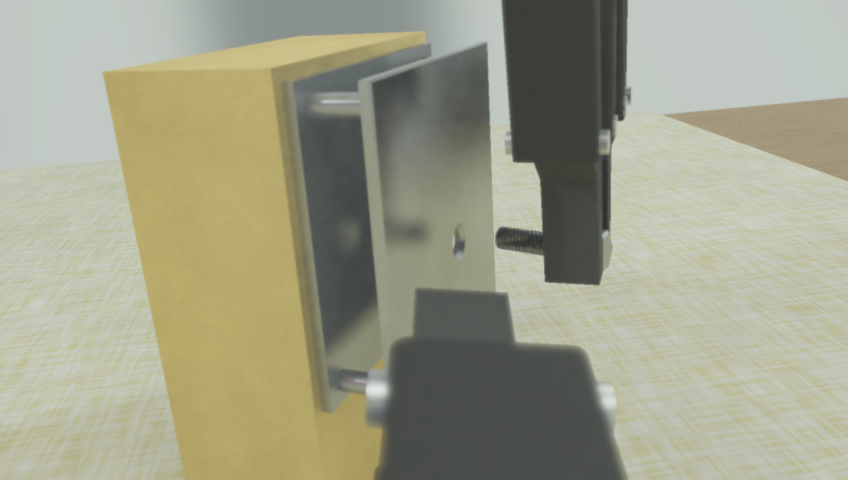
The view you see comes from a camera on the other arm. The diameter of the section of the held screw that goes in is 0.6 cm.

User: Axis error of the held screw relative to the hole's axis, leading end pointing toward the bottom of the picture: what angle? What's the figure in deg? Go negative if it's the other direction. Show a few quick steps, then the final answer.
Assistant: Leading end at [500, 237]
20 mm back along its center line: [574, 248]
If it were straight, that would be at [580, 242]
The difference has a component of 6.3 px toward the bottom of the picture
At about 4.18 px/mm, that's 6.3 / 4.18 = 1.5 mm
Its back end leans asin(1.5 / 20) = 4° that way, so its leading end points toward the top of the picture
Answer: -4

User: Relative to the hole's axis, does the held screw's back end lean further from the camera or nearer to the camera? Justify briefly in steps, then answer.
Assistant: If it were straight, the held screw would be seen about 74° from end-on
It's seen about 62° from end-on
Its back end leans 74 - 62 = 12° nearer to the camera, so its leading end points further from the camera
Answer: Nearer

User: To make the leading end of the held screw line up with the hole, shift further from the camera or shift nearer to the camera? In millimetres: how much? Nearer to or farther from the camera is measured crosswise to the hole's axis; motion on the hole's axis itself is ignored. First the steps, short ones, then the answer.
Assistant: Leading end at [500, 237], hole at [459, 242]
Gap along the axis ≈ 9.9 mm
Pushed straight in, it lands at [462, 234]
Its miss has a component of 3.1 px further from the camera
Scale that way ≈ 1.25 px/mm
Offset = 3.1 / 1.25 = 2.5 mm
Answer: 2.5 mm nearer

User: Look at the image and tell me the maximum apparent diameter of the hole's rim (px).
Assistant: 30

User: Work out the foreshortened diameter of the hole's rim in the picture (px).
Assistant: 10

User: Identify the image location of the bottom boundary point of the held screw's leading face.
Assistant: [498, 248]

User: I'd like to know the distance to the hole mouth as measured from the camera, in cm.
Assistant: 18.9 cm

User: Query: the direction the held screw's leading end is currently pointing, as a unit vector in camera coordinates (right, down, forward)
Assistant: [-0.82, -0.13, 0.56]

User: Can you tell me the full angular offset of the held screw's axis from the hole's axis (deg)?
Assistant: 13
